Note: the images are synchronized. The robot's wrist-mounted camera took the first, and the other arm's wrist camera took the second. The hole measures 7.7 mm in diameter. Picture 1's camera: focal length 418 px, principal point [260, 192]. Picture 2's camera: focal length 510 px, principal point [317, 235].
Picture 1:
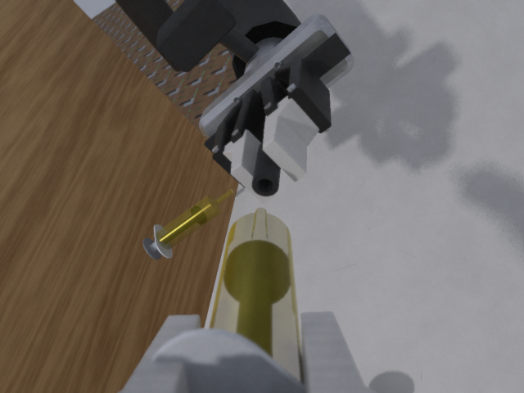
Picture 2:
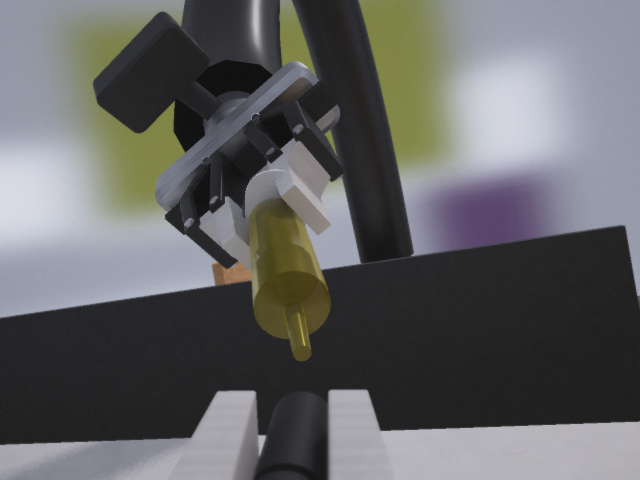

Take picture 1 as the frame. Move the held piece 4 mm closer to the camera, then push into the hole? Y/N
No. That move goes the wrong way. Swing the held piece's tail end 2 degrees left and 16 degrees farther from the camera, pivoting on its tip. Move the held piece 4 mm farther from the camera. Then slide it straight in.
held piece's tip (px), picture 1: [260, 212]
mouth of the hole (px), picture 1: [265, 185]
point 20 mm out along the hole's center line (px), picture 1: [261, 214]
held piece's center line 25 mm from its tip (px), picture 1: [259, 243]
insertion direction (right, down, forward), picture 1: [0.09, -0.61, 0.79]
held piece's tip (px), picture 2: [302, 353]
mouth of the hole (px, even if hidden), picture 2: [303, 419]
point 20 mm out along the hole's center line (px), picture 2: [313, 371]
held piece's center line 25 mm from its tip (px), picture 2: [291, 303]
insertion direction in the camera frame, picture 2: [-0.09, 0.22, -0.97]
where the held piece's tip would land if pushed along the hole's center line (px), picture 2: [288, 405]
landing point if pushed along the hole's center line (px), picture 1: [265, 178]

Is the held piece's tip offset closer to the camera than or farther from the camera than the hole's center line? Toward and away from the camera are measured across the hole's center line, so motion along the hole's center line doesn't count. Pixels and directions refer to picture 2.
closer

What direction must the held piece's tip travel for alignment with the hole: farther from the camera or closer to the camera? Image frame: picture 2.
farther

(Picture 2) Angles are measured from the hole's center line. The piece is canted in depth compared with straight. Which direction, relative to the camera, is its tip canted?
Away from the camera

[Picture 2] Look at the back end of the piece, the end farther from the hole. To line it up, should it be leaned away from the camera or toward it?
Away
